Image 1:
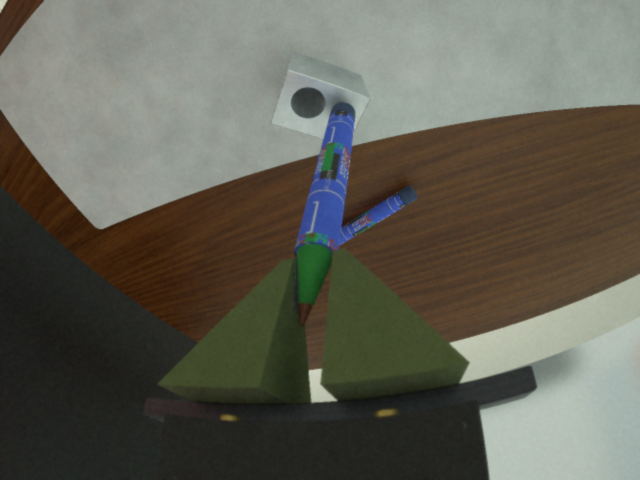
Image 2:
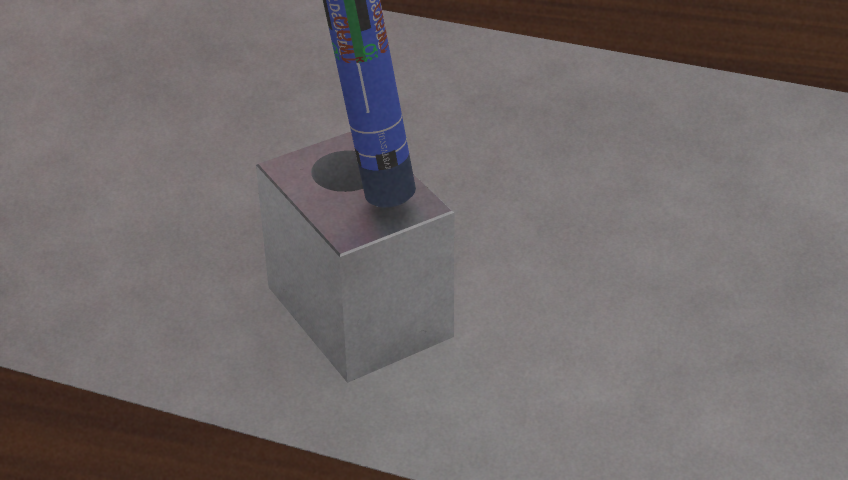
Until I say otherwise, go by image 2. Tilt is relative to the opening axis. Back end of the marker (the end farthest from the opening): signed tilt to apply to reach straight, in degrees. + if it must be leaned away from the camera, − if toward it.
-4°

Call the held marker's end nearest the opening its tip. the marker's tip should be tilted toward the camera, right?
no

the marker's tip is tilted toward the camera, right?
yes

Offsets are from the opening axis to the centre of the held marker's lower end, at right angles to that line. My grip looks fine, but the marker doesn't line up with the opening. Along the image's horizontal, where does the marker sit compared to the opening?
To the right of it.

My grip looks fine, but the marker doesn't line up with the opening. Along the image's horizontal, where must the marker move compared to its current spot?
To the left of it.

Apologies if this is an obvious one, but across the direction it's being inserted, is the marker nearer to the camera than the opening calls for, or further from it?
nearer

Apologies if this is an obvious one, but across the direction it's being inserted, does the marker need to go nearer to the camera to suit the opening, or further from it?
further

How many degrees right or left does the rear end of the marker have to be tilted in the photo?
8° right.
